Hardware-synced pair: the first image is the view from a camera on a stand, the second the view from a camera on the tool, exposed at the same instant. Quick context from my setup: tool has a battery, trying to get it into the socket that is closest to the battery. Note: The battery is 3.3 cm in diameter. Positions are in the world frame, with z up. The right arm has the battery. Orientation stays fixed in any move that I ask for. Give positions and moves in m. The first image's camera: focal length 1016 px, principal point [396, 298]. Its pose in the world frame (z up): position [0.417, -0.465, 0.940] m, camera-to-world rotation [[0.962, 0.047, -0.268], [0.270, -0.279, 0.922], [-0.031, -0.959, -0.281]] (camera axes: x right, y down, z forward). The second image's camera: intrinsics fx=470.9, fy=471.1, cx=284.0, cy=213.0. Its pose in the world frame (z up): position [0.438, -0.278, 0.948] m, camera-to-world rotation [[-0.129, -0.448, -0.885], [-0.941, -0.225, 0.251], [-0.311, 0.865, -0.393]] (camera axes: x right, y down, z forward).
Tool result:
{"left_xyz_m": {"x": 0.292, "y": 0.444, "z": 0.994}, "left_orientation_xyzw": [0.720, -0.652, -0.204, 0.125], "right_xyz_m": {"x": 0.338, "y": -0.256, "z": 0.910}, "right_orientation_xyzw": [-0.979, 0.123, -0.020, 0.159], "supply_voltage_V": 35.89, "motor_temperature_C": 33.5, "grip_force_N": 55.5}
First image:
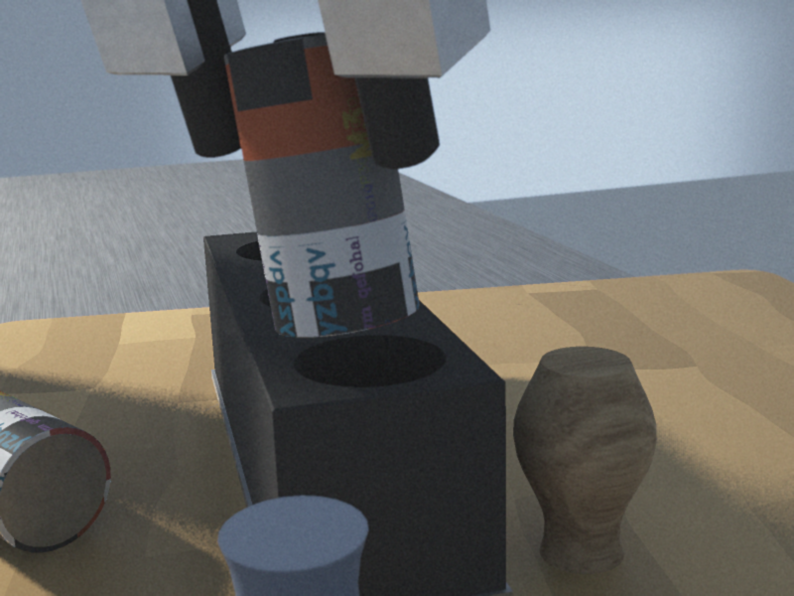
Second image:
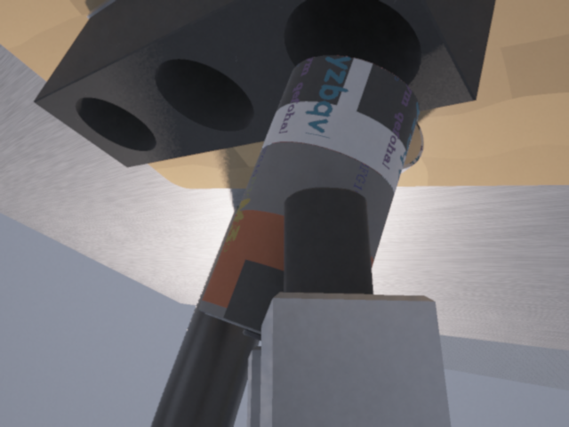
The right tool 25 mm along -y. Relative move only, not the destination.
{"x": 0.000, "y": -0.025, "z": 0.000}
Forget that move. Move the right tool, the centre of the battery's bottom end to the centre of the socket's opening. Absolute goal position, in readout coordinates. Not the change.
{"x": 0.342, "y": -0.252, "z": 0.899}
